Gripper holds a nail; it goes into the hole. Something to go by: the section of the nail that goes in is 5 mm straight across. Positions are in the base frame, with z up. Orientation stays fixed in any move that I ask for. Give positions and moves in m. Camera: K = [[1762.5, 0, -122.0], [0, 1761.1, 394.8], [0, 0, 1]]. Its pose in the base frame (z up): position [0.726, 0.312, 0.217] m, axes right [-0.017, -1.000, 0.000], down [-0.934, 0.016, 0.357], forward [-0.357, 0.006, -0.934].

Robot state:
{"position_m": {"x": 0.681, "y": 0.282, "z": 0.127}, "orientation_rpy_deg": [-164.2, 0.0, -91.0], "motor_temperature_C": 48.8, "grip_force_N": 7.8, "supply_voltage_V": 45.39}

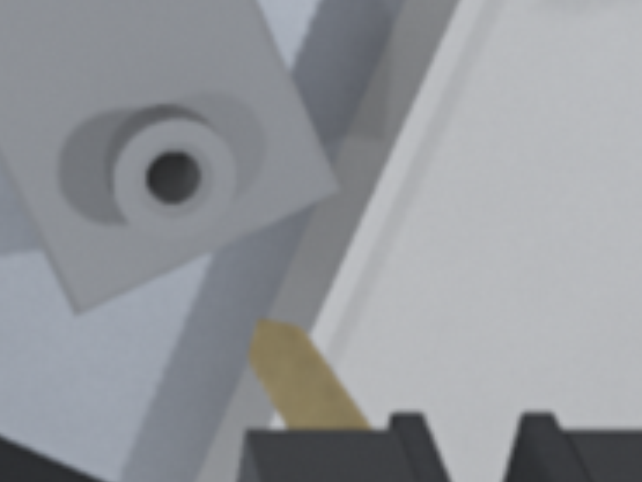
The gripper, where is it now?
{"x": 0.681, "y": 0.282, "z": 0.127}
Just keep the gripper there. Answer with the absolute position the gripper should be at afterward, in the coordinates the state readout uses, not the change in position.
{"x": 0.681, "y": 0.282, "z": 0.127}
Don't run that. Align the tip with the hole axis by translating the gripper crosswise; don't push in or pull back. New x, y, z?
{"x": 0.682, "y": 0.282, "z": 0.127}
